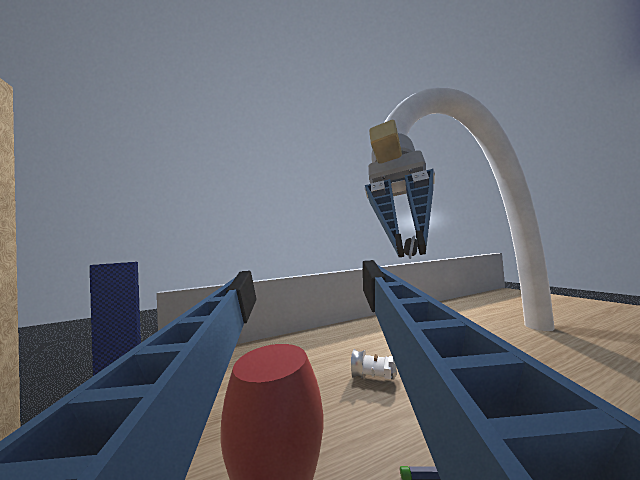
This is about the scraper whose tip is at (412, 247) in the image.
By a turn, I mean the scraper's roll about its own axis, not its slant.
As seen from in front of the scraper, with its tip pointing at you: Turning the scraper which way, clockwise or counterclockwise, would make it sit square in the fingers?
Counterclockwise
